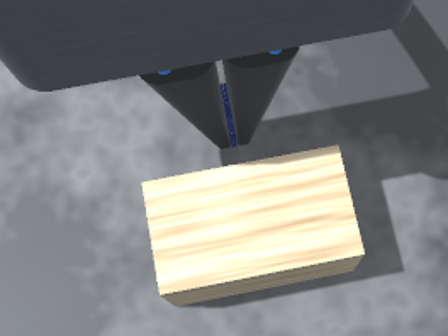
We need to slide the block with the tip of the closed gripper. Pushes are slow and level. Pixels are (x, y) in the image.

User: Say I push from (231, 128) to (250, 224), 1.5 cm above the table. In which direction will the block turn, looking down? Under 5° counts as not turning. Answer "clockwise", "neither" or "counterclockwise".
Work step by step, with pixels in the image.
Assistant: In the image, it goes mostly down.
The center of mass is at (253, 229).
The push's line passes through the center of mass.
Pushing down, through the center of mass, slides it with almost no turn.
Answer: neither
